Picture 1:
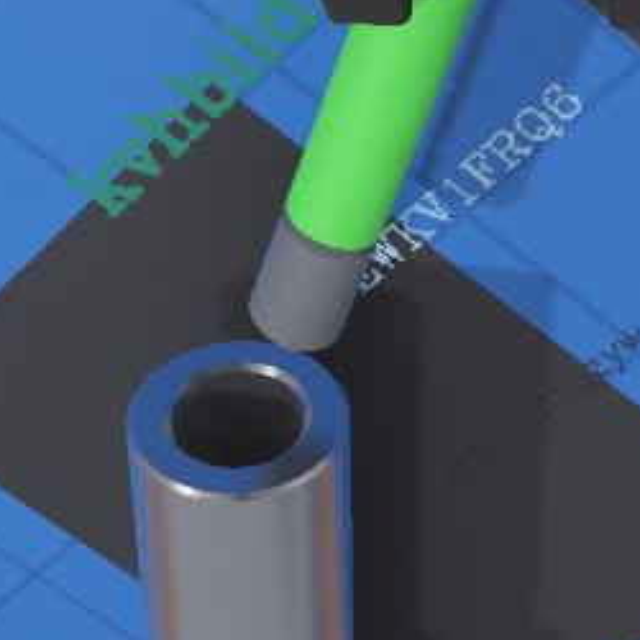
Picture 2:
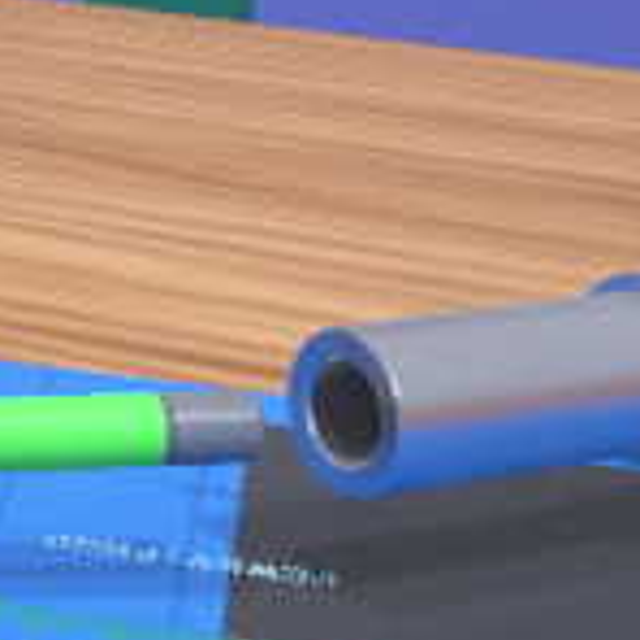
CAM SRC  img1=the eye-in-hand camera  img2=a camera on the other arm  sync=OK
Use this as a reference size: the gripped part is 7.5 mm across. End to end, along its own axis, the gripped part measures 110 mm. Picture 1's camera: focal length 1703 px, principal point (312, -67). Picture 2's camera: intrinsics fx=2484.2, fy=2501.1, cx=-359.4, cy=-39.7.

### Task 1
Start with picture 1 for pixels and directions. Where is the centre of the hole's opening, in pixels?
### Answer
(237, 413)
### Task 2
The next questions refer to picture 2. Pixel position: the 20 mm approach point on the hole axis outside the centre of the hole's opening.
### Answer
(186, 433)
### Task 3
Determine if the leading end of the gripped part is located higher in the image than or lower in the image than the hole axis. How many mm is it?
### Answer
0 mm
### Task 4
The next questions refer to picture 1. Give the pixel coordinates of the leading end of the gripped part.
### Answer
(291, 325)
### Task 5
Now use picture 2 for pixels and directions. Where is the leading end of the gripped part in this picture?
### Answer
(257, 426)
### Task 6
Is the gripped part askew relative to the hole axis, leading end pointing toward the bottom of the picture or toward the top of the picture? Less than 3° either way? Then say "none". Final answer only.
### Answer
down
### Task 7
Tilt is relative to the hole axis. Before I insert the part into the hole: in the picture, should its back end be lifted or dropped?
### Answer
Dropped
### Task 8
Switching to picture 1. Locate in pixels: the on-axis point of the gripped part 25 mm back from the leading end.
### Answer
(392, 65)
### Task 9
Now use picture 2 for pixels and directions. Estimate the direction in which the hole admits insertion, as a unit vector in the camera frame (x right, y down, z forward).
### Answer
[0.90, -0.03, 0.43]
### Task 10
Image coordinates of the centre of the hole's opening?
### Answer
(341, 412)
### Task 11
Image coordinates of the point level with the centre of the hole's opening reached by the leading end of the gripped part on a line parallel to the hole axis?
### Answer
(313, 418)
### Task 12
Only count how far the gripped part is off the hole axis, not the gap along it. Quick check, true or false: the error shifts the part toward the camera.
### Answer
False
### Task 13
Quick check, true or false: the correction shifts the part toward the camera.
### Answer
True
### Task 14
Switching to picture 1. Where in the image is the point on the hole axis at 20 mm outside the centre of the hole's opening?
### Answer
(226, 207)
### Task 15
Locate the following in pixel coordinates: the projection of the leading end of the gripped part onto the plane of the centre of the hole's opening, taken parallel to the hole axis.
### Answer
(293, 397)
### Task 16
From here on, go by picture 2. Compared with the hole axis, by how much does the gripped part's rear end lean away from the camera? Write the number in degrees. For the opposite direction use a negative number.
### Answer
17
